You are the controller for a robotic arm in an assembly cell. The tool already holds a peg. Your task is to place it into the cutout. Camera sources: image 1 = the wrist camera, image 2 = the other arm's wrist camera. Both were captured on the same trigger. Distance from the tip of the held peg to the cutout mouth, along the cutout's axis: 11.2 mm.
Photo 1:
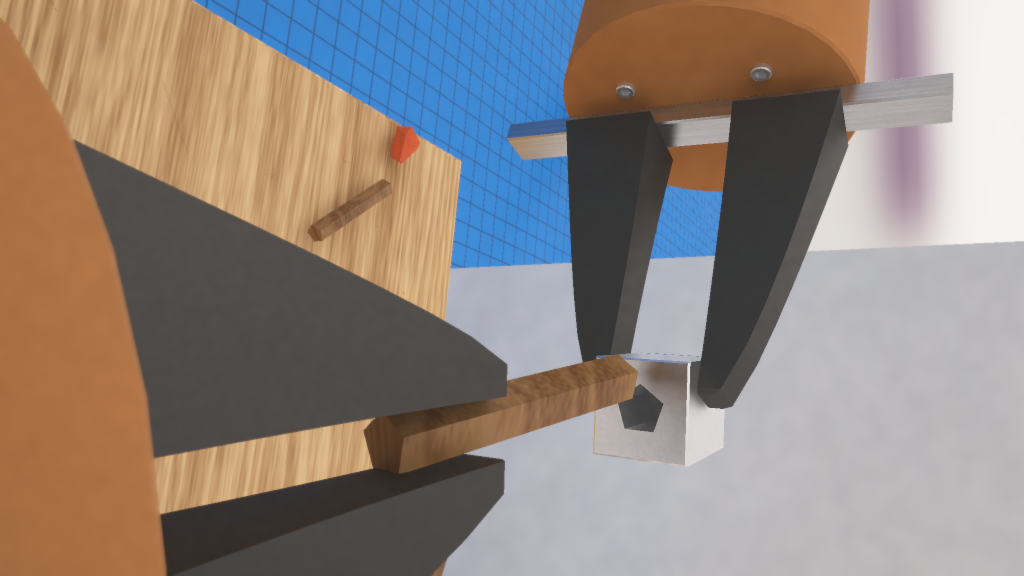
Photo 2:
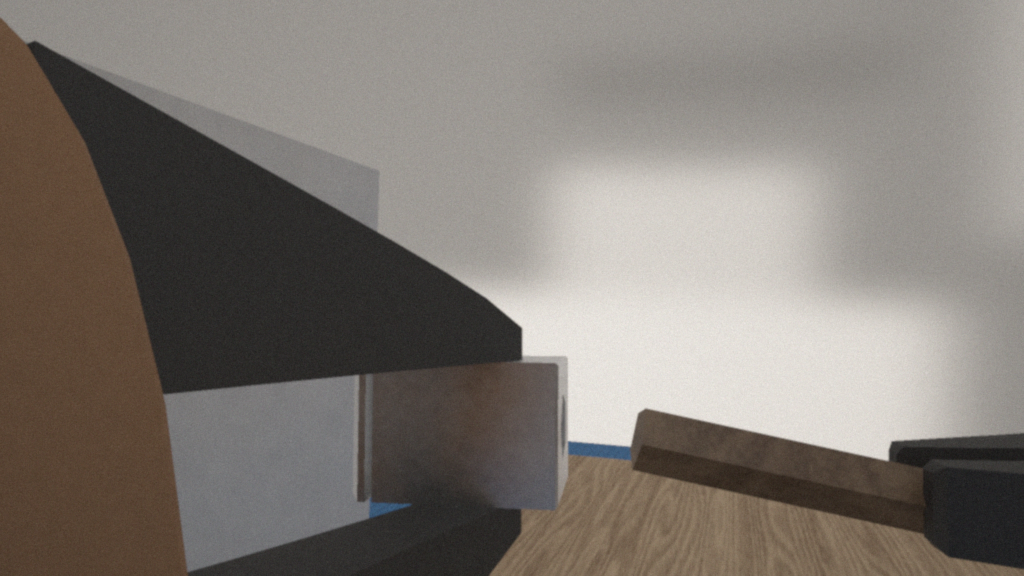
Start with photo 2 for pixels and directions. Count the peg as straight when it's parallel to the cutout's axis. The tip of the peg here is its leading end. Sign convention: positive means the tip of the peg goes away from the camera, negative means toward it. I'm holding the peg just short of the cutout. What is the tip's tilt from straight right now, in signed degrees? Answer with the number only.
-9
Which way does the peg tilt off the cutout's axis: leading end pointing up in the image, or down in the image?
Up
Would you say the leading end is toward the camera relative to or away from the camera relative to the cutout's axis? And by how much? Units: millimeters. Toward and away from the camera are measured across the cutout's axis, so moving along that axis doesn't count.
Toward, 7.1 mm
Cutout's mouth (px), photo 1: (639, 409)
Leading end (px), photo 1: (619, 378)
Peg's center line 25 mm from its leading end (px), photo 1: (537, 401)
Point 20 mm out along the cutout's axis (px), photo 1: (601, 419)
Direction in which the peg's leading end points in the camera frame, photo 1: [0.67, -0.07, 0.74]
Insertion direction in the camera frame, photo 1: [0.50, 0.05, 0.86]
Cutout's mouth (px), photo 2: (563, 425)
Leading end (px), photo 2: (637, 436)
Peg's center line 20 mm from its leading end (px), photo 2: (774, 466)
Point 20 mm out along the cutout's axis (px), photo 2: (694, 429)
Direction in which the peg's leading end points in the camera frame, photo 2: [-0.98, -0.21, 0.03]
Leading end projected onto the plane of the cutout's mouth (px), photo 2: (559, 434)
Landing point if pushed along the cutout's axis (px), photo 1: (639, 375)
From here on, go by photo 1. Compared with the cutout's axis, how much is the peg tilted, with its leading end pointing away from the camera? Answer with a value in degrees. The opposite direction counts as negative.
-13
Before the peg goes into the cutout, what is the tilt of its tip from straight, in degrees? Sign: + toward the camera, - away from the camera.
+13°
